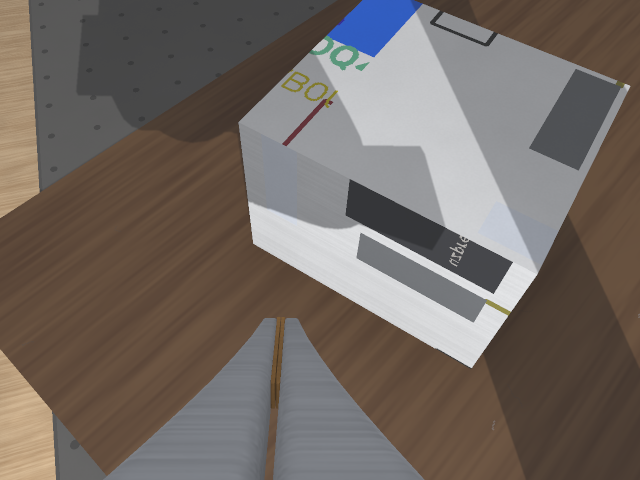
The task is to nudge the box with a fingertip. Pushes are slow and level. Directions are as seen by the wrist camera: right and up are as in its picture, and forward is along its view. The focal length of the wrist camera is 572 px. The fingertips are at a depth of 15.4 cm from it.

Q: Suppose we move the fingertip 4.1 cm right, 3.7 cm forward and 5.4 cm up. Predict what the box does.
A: It slides along with almost no turn.
